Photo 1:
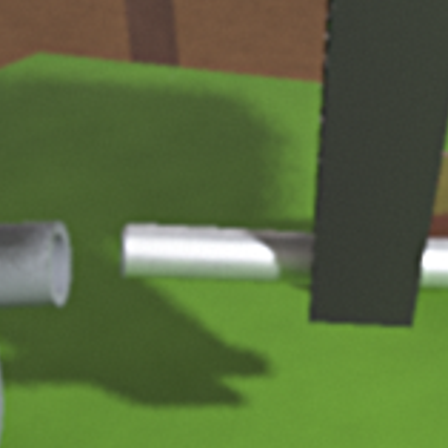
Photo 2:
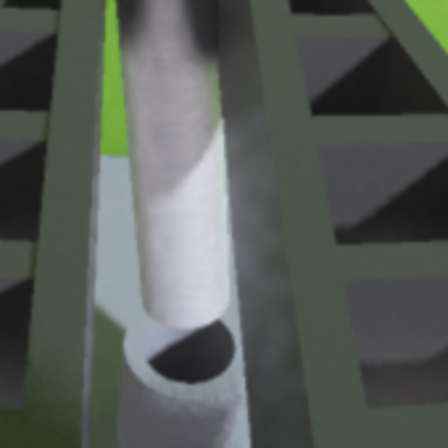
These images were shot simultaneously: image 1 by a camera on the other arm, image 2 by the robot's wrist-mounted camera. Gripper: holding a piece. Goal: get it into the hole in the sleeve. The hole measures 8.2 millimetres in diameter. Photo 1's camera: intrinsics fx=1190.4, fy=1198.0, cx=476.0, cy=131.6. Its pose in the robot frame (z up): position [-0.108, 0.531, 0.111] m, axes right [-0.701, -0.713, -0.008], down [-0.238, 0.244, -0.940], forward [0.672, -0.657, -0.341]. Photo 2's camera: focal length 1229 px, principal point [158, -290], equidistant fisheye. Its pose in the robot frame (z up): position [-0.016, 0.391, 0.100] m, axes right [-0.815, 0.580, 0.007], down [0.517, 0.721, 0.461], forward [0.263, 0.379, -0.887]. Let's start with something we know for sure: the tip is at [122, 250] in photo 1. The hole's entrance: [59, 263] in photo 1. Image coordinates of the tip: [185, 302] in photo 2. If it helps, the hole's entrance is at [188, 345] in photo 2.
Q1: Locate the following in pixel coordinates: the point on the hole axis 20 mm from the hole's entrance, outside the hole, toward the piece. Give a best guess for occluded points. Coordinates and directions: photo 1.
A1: [209, 256]

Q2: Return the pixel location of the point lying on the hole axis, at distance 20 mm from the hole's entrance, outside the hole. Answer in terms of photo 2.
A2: [210, 206]

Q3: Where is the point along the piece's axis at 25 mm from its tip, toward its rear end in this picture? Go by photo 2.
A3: [170, 59]

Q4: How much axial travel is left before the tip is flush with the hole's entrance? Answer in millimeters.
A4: 8.3 mm

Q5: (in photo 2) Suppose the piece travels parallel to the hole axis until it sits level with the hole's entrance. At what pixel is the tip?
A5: [178, 354]

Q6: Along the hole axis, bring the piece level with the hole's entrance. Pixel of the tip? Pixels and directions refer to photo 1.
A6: [60, 253]

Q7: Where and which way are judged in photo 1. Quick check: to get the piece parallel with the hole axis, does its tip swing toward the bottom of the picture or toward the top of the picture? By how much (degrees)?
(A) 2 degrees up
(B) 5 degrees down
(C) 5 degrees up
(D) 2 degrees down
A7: B

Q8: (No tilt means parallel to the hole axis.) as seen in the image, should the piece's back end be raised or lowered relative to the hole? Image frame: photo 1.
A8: it should be raised.

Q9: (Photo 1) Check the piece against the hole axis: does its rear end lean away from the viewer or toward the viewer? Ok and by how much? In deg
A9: Away, 10 degrees

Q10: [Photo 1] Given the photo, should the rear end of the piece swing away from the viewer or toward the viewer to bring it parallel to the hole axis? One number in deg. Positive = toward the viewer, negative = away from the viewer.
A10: 10

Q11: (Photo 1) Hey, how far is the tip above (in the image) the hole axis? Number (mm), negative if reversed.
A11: 1.3

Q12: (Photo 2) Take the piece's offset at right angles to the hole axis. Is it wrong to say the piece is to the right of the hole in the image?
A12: Yes

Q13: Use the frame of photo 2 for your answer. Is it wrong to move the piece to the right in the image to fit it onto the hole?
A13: No

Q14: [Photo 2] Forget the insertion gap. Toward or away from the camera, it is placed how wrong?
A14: Too much toward the camera

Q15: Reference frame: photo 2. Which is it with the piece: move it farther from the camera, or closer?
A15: Move it farther from the camera, 1.1 mm.
